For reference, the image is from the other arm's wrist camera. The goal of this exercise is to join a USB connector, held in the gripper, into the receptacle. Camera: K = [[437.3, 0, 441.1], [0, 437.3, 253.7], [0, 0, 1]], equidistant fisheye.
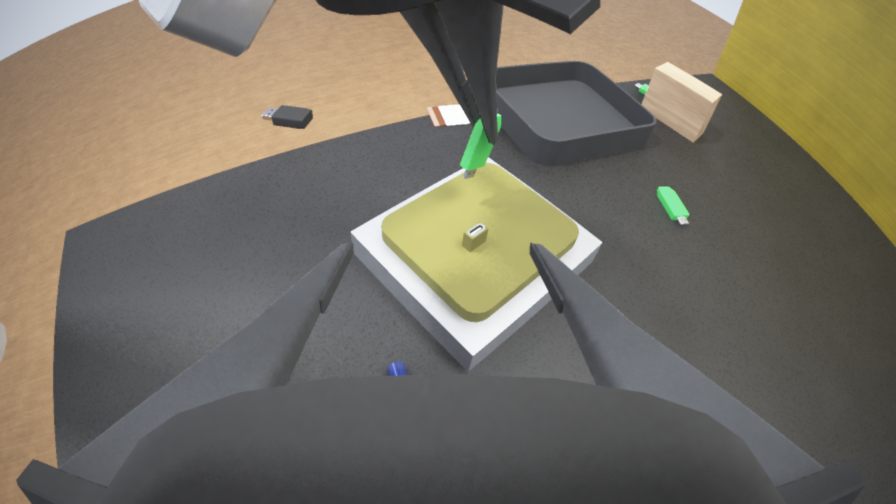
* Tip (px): [468, 177]
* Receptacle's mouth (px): [476, 229]
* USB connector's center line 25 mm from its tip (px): [483, 136]
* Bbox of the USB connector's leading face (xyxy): [462, 174, 473, 179]
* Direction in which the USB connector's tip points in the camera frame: [-0.29, 0.73, 0.62]
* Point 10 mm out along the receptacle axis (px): [479, 216]
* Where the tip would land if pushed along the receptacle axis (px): [466, 189]
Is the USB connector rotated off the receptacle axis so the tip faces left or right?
Left
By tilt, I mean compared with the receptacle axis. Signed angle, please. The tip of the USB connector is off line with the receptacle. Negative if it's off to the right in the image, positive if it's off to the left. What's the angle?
11°
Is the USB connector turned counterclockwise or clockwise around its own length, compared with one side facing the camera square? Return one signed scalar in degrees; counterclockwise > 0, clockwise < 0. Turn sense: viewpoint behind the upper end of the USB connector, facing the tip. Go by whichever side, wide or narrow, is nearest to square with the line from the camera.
-32
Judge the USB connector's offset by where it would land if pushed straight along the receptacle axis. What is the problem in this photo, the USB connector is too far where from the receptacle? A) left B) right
A
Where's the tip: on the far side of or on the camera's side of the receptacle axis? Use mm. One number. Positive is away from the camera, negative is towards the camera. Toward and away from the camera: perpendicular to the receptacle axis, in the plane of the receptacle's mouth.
28.9
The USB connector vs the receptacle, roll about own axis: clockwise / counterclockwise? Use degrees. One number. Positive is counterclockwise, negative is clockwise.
0
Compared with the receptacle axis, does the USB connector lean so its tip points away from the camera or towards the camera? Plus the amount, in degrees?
Towards, 13°
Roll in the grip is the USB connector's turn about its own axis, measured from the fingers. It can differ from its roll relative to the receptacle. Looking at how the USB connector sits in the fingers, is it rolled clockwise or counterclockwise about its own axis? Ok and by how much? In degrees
0°
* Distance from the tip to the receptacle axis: 30.2 mm
